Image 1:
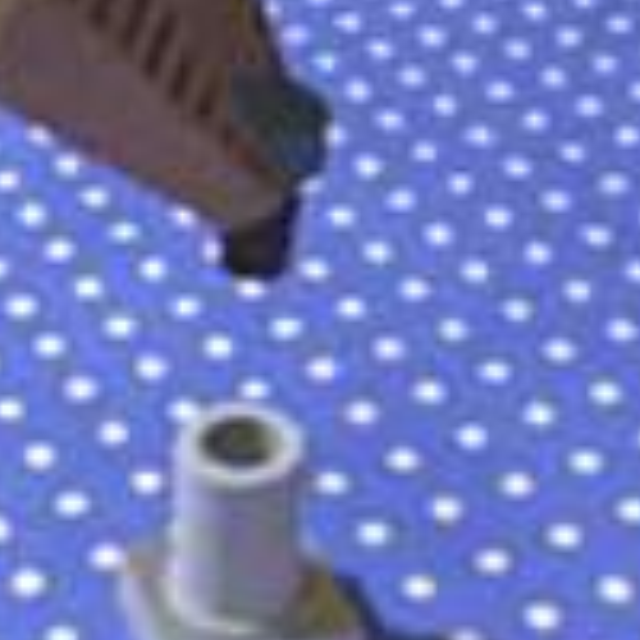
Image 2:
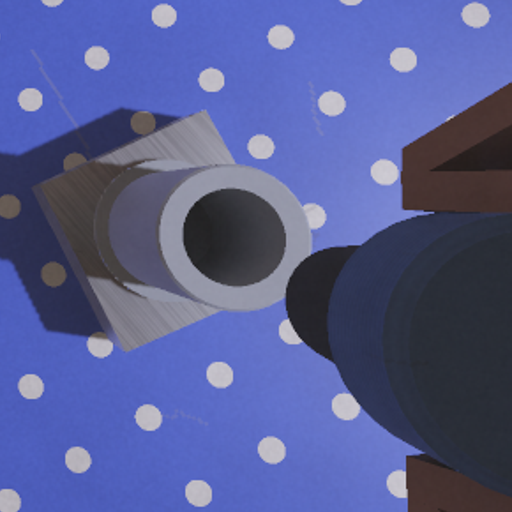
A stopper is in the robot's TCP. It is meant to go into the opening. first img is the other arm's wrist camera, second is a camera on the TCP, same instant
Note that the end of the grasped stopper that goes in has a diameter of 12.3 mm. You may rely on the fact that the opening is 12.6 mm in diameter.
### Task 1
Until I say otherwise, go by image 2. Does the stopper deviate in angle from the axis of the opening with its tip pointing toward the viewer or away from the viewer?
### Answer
Away

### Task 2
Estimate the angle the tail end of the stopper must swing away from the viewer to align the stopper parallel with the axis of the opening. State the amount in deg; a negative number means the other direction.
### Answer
+4

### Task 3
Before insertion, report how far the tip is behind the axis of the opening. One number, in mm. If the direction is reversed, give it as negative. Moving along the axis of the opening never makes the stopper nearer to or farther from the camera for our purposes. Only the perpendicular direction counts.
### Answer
-0.1
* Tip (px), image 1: (253, 262)
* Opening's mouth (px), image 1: (240, 442)
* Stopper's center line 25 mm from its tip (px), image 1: (269, 116)
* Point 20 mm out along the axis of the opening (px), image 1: (243, 334)
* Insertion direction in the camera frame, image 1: [0.01, 0.87, 0.50]
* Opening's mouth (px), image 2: (233, 237)
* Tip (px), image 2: (349, 304)
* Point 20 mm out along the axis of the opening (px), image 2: (307, 245)
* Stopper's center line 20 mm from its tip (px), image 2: (479, 339)
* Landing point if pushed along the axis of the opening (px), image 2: (228, 276)
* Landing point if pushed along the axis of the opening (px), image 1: (249, 421)
